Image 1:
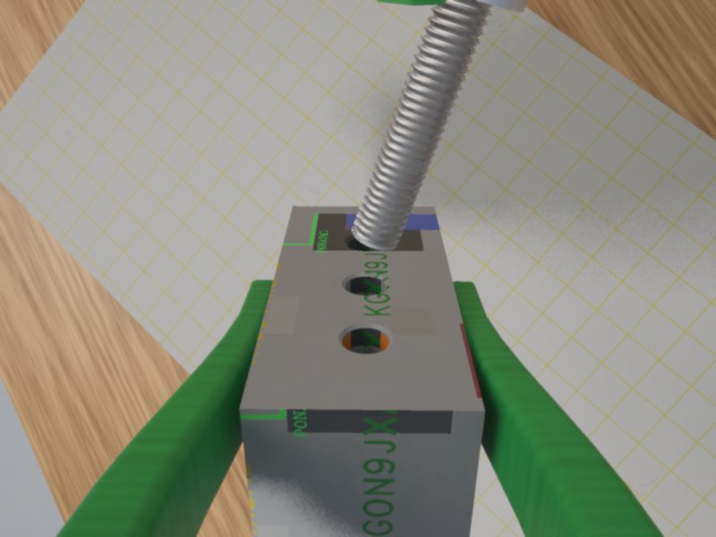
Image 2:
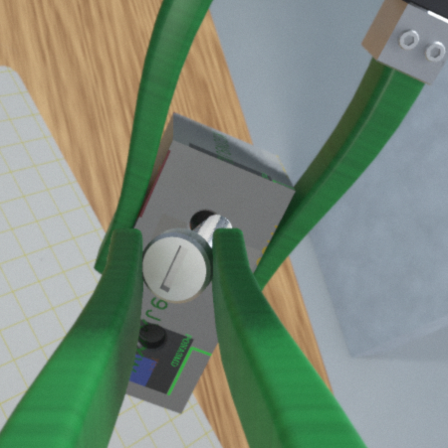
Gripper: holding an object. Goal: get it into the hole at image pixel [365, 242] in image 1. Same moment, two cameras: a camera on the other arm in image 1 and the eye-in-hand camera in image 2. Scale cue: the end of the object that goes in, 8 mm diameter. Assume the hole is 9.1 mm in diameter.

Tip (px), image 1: (374, 237)
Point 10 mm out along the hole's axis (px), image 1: (366, 204)
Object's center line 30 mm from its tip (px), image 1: (444, 54)
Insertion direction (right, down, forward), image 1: [0.00, 0.89, 0.46]
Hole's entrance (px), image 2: (151, 337)
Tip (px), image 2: (217, 228)
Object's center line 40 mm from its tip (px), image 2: (178, 264)
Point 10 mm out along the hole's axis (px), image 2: (150, 354)
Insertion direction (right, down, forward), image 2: [-0.01, -0.34, 0.94]
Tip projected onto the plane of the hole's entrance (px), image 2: (213, 198)
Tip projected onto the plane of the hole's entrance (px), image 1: (372, 366)
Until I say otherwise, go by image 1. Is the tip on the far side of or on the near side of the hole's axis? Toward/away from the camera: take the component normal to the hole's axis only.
Near side
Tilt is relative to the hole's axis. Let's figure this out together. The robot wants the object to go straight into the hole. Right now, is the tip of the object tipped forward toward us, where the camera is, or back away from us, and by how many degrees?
Back away from us, 3.0 degrees.
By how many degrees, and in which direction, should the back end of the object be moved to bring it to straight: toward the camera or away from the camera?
3.0°, away from the camera
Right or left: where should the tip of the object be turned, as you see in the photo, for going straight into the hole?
right
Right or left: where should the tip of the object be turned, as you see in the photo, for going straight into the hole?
right
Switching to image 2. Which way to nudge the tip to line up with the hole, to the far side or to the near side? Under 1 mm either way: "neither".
Far side
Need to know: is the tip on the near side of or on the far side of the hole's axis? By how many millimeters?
Near side, 47.1 mm
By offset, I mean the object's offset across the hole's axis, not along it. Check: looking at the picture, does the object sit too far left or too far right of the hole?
Too far right
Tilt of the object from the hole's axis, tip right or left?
Right
